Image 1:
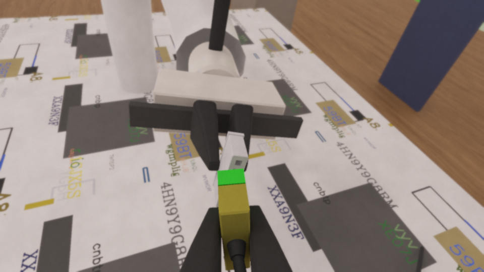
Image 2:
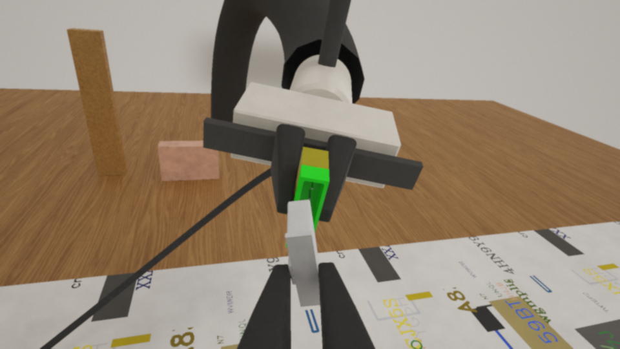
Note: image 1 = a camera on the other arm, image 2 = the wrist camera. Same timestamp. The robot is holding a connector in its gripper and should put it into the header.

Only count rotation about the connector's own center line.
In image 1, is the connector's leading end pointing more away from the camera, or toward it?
toward

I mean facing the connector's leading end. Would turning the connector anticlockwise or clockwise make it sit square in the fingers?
anticlockwise

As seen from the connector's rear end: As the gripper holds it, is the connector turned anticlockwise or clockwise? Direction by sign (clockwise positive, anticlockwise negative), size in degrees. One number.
-5

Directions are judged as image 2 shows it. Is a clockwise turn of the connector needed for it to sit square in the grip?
yes

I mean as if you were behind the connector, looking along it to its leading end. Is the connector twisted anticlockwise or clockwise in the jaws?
anticlockwise
